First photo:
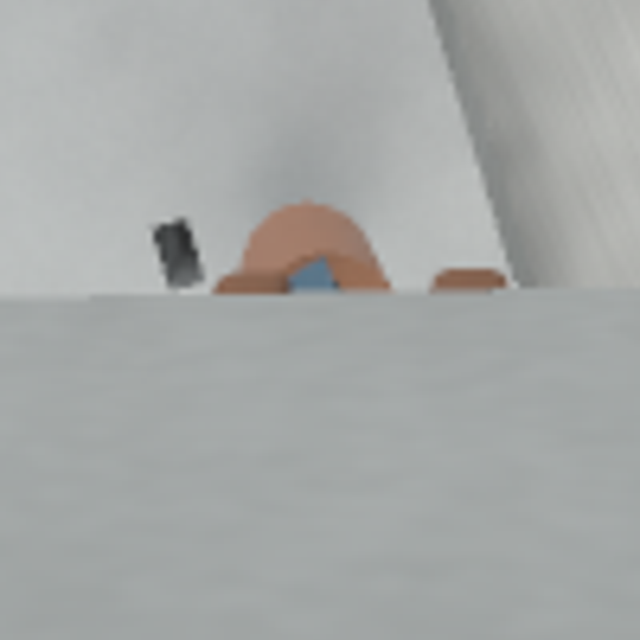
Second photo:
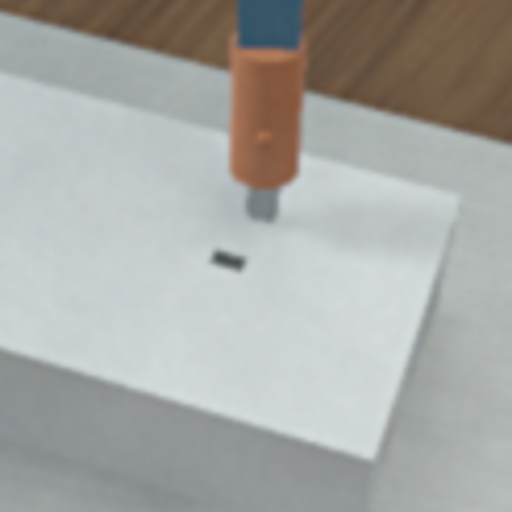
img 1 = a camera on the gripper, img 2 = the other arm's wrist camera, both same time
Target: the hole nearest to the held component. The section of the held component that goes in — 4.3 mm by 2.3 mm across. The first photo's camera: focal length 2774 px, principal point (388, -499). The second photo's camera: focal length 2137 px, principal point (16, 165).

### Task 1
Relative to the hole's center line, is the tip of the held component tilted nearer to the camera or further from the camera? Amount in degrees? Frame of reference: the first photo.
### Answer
9 deg further

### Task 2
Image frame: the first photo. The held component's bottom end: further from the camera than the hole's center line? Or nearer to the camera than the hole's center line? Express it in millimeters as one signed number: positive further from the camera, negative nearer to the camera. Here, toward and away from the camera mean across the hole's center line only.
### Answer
-2.7

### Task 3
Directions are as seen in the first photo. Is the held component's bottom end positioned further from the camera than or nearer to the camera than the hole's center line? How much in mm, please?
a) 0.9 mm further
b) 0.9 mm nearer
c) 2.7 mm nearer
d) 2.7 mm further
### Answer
c

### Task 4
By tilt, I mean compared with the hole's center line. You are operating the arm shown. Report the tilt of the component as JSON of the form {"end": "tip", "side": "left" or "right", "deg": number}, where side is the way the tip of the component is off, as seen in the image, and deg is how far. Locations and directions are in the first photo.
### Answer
{"end": "tip", "side": "left", "deg": 4}

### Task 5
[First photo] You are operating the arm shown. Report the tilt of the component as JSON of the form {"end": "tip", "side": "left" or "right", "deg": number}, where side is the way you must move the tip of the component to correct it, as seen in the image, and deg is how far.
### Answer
{"end": "tip", "side": "right", "deg": 4}

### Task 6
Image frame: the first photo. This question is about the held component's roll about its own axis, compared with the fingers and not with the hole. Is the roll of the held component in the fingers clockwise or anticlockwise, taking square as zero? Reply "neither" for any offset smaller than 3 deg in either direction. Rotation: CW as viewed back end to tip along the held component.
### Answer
anticlockwise
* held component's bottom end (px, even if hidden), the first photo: (302, 252)
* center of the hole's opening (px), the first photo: (178, 255)
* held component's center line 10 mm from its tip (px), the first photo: (310, 277)
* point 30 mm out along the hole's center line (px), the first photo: (122, 403)
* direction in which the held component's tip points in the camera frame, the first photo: [-0.08, 0.11, 0.99]
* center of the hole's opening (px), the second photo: (228, 260)
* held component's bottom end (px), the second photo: (262, 218)
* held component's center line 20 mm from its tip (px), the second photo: (266, 101)
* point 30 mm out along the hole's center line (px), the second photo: (241, 107)
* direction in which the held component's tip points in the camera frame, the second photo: [0.05, 0.77, 0.64]
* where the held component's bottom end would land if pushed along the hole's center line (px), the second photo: (262, 220)
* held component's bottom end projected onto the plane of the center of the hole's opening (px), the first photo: (302, 251)
